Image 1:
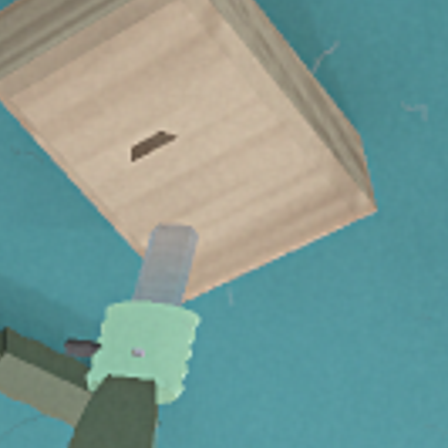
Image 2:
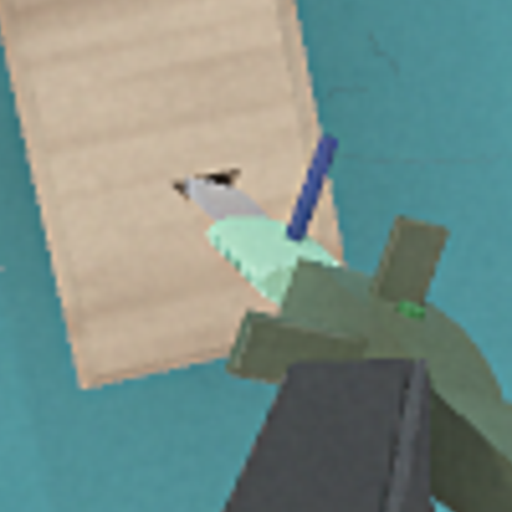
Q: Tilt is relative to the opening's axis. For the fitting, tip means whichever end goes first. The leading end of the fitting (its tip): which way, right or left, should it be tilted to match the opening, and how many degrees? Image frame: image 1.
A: Left, 14°
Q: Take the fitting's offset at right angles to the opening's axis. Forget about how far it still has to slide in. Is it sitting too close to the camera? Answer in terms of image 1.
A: No
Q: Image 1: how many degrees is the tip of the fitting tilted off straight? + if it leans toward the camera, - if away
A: +4°
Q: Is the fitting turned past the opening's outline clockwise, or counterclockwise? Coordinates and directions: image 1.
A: clockwise
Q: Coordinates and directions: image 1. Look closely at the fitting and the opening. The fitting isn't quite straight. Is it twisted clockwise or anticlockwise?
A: clockwise
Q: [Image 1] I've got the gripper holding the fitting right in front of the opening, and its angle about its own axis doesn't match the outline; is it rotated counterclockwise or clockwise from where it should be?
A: It's rotated 31° clockwise from where it should be.
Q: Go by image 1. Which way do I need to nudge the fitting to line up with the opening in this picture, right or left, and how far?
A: Left, 2 mm
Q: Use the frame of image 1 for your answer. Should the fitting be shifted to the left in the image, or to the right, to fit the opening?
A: It should be shifted to the left.
